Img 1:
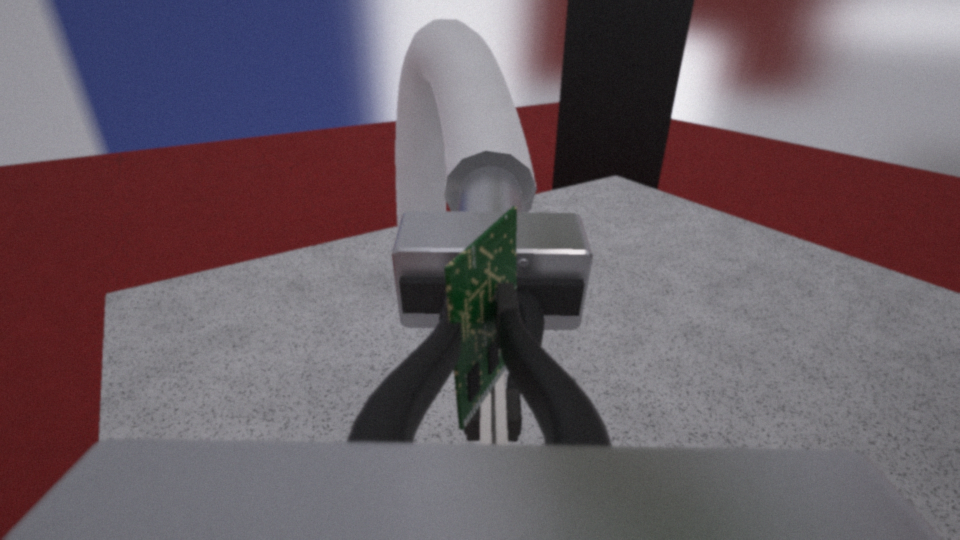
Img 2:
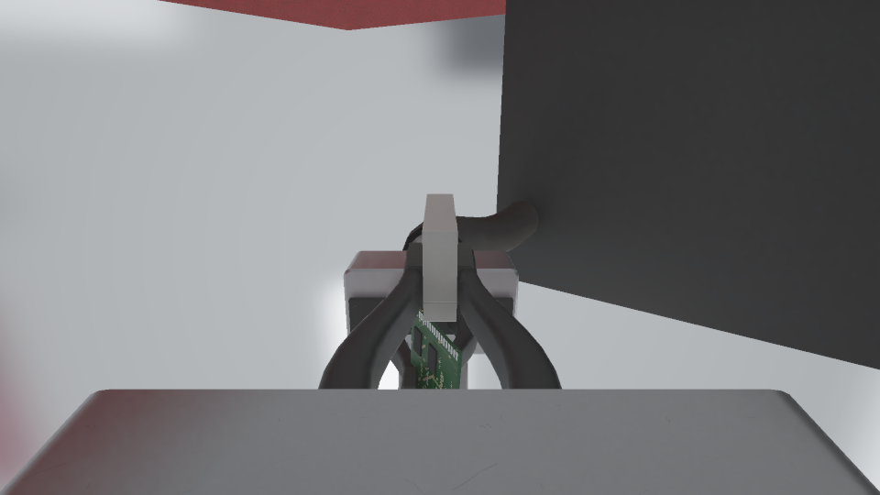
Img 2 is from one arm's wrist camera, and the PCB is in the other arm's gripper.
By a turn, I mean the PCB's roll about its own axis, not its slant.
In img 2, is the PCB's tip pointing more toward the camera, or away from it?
Toward
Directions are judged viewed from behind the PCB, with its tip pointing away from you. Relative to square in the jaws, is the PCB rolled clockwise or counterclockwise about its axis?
Clockwise
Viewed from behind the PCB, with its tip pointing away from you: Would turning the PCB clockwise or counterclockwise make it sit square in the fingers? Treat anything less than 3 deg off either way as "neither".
Counterclockwise
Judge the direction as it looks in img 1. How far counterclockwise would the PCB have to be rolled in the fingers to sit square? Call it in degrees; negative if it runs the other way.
+29
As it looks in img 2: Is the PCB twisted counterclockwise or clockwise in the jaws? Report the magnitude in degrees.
Counterclockwise, 29 deg
